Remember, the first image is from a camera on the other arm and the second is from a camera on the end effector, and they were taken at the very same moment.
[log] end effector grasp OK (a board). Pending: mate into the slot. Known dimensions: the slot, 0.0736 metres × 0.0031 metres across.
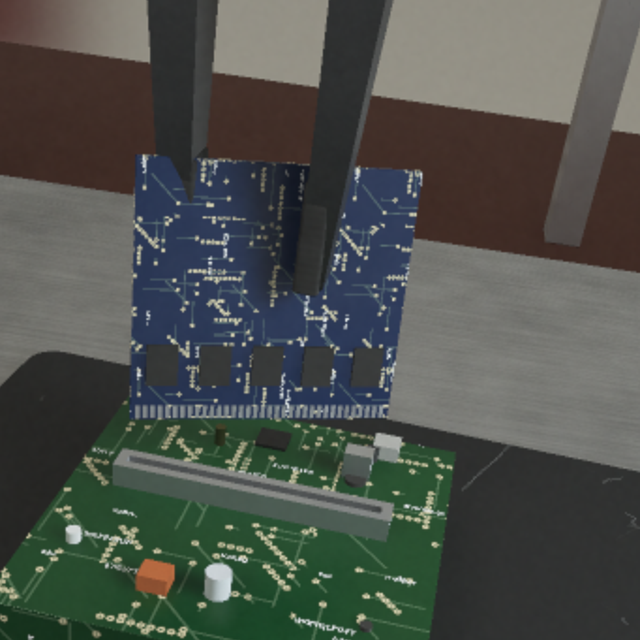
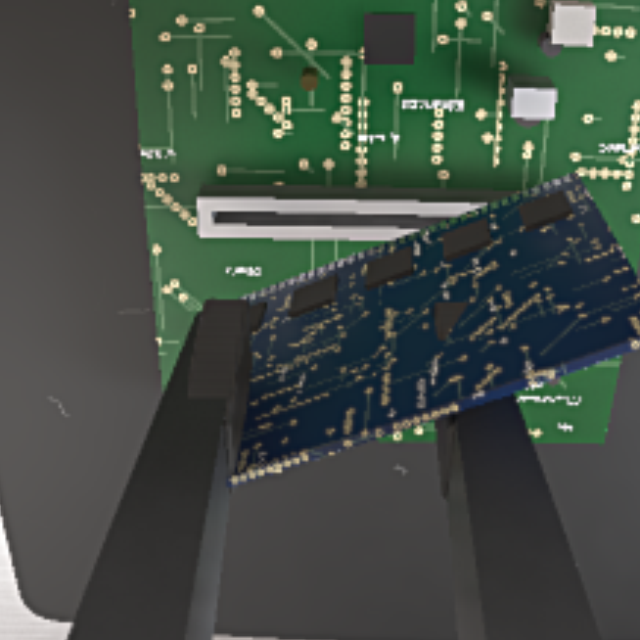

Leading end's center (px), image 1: [261, 418]
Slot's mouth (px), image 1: [253, 483]
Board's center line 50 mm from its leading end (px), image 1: [277, 234]
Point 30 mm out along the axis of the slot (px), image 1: [262, 389]
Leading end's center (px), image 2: [393, 243]
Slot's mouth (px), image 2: [392, 221]
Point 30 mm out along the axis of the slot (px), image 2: [396, 295]
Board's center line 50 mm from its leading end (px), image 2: [389, 366]
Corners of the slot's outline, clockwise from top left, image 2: [212, 211], [570, 219], [568, 233], [212, 224]
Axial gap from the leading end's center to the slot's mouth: 18.8 mm
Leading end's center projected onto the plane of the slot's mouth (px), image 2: [391, 201]
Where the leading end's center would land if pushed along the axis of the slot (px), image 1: [255, 475]
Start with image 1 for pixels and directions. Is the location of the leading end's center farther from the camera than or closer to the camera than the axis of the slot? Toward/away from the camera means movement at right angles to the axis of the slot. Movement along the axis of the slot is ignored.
Farther
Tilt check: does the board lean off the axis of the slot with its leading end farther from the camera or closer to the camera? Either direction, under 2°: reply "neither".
Closer
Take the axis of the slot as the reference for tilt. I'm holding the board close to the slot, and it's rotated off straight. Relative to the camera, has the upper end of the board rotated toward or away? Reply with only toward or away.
away
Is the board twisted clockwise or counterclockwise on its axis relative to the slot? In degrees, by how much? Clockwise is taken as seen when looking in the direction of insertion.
Counterclockwise, 24.1°
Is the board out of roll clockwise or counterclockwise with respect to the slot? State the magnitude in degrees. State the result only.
Counterclockwise, 24.1°
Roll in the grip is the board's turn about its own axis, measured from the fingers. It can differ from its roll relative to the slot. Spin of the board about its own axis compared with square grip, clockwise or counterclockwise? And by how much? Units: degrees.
Counterclockwise, 23.8°
